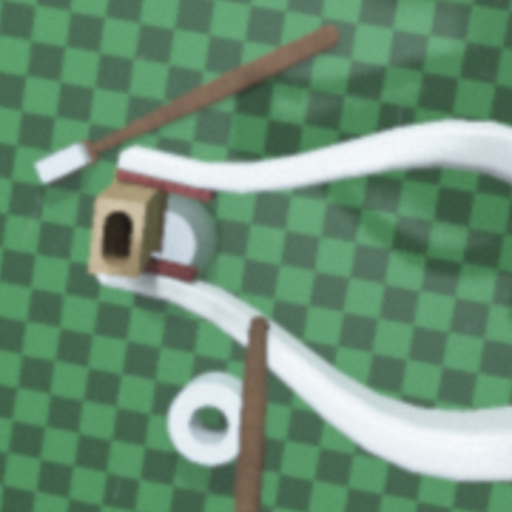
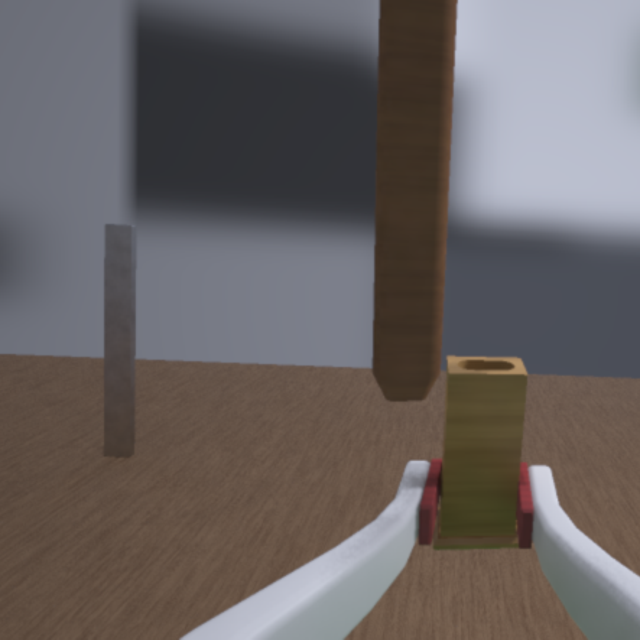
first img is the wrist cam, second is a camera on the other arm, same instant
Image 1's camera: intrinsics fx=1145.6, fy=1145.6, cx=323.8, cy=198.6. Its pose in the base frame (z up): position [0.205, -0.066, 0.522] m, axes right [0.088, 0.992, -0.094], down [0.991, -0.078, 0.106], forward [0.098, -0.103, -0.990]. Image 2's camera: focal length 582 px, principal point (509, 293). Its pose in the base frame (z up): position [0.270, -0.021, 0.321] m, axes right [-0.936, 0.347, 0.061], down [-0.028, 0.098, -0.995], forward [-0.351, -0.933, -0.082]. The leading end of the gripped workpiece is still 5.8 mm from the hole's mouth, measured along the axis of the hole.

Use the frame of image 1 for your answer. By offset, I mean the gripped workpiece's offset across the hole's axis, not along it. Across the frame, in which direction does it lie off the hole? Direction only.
right
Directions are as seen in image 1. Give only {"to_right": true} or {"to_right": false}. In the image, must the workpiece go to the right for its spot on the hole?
{"to_right": false}
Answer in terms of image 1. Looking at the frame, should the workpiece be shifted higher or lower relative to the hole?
Higher
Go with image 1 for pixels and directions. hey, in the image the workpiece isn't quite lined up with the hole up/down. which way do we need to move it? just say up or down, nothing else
up
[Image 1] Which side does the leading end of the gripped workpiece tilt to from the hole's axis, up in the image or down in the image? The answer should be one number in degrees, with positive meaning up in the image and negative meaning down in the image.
0
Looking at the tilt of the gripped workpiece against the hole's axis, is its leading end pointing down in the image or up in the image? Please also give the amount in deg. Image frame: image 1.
0°
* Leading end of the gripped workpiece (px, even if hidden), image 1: (259, 334)
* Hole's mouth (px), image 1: (117, 238)
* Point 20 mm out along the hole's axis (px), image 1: (101, 256)
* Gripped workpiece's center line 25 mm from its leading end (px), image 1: (256, 369)
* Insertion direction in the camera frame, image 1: [-0.04, -0.13, 0.99]
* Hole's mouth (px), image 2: (486, 365)
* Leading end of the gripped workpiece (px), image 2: (405, 397)
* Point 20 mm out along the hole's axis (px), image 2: (492, 268)
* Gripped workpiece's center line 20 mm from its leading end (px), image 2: (410, 264)
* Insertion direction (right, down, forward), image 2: [-0.07, 0.97, 0.22]
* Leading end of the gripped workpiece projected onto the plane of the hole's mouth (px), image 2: (404, 434)
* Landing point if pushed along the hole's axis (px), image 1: (259, 327)
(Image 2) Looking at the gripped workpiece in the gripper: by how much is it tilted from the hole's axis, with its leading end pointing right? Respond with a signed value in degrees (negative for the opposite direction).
0
